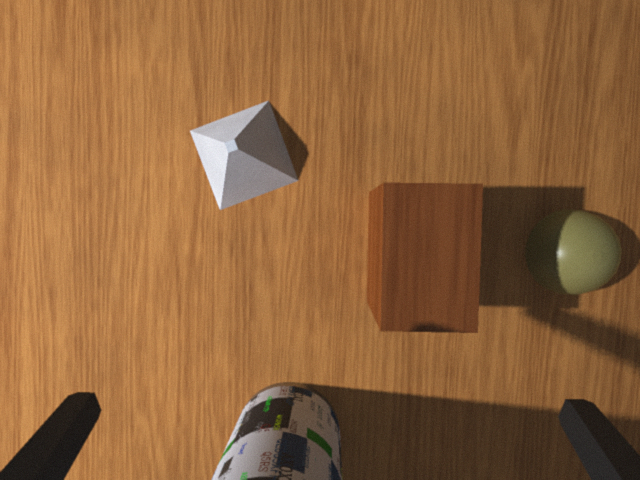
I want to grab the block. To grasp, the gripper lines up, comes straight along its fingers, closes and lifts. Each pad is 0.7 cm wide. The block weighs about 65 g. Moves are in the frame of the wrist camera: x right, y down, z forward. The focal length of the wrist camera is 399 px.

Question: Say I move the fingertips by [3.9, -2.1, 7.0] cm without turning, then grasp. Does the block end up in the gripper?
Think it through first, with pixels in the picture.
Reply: Open fingertips: [298, 275] and [553, 277]
Their height above the table: 4.8 cm
Way in: clear.
The fingers overlap it by 0.8 cm from their tips.
Width at the pads: 3.5 cm
Once gripped, the pads press on it head-on.
Weight: about 65 g
Center of mass: [415, 252]
The pads can hold that.
Answer: Yes.
